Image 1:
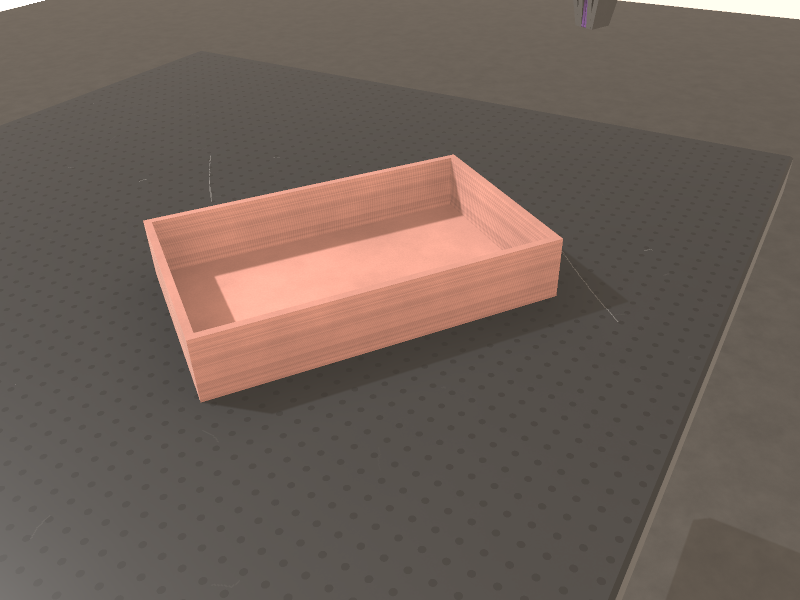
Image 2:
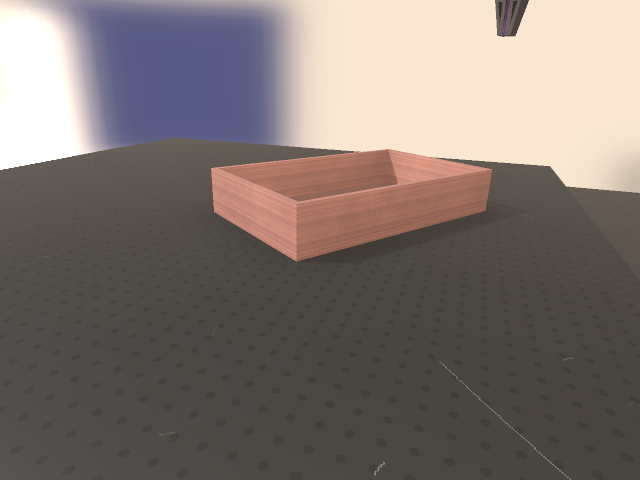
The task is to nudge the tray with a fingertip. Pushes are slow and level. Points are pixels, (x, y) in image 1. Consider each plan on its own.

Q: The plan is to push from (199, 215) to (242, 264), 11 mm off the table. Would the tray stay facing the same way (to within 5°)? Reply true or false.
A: false

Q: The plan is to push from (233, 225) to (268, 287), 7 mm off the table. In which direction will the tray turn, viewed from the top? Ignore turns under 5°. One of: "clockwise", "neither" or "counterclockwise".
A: counterclockwise
